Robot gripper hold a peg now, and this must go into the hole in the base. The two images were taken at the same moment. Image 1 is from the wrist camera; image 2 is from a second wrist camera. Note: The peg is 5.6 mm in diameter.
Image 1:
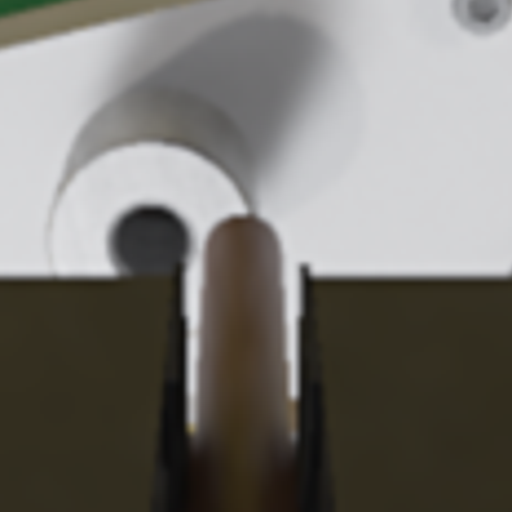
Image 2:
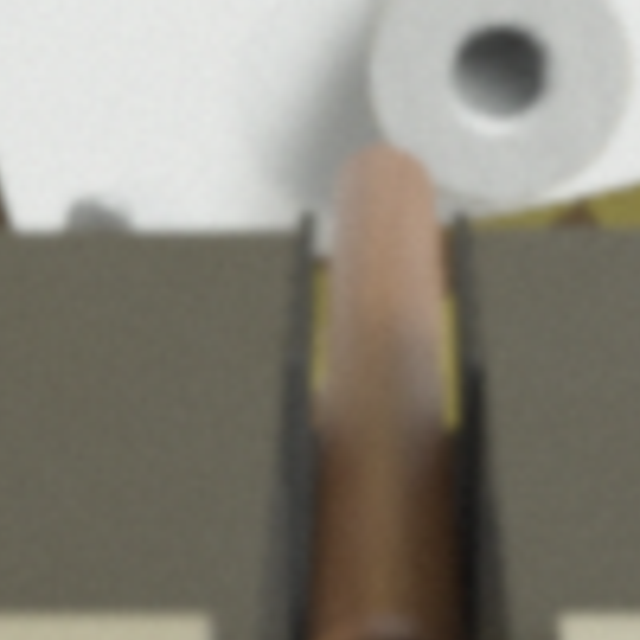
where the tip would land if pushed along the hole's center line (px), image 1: (242, 200)
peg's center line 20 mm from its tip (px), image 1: (242, 352)
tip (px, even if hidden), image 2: (384, 191)
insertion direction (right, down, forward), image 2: [0.00, -0.37, 0.93]

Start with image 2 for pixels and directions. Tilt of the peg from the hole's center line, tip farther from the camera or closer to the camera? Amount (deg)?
0°
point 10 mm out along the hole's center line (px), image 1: (145, 287)
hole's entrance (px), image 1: (151, 244)
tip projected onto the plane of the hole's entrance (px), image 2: (384, 130)
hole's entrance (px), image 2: (499, 76)

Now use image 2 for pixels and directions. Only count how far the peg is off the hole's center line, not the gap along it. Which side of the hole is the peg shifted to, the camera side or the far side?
The far side, 2.7 mm.

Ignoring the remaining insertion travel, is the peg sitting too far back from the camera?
Yes.
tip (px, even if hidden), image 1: (242, 250)

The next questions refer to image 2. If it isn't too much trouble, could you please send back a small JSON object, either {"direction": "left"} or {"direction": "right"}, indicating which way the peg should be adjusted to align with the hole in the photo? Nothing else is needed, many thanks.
{"direction": "right"}

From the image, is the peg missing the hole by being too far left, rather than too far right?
Yes
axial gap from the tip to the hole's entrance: 12.0 mm

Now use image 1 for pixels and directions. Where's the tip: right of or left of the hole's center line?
right
